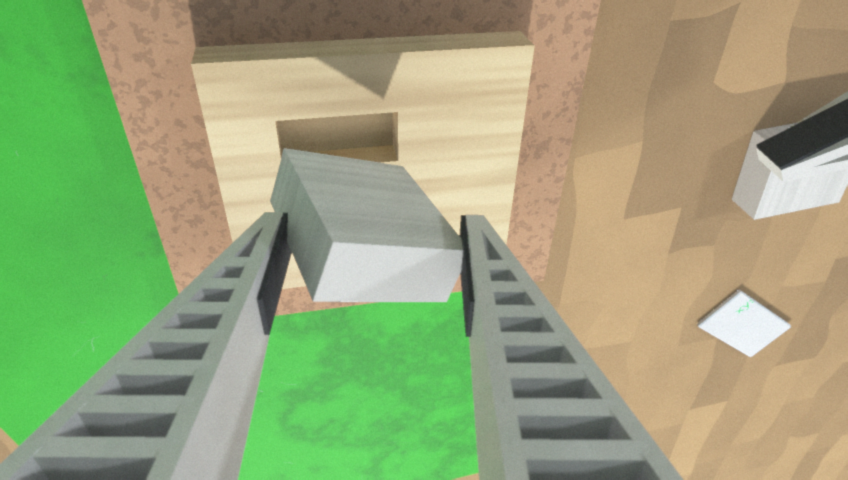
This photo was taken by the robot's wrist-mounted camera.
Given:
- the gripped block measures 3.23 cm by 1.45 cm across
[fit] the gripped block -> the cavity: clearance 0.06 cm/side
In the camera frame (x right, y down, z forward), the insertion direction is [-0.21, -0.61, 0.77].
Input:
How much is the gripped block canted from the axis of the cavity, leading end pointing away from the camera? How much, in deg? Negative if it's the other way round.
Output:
-1
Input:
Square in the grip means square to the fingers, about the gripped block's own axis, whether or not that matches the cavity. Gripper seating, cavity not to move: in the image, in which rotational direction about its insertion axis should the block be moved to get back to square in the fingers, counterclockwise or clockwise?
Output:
Counterclockwise
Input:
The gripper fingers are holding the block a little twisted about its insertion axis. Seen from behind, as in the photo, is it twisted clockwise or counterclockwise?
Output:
Clockwise
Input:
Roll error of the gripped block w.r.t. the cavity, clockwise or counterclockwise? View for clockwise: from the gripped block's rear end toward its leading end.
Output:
clockwise
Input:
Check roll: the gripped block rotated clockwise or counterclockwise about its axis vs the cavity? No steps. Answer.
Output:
clockwise
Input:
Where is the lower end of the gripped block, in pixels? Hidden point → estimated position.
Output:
(338, 182)
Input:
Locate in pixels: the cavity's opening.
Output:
(339, 141)
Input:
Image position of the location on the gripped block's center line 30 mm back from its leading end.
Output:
(381, 251)
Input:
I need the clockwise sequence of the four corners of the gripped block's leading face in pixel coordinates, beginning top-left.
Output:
(283, 148), (402, 165), (385, 212), (269, 200)
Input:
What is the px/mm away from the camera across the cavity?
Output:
3.2
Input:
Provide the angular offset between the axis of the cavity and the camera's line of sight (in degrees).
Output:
29°
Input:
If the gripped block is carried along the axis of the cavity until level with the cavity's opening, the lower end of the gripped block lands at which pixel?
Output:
(331, 142)
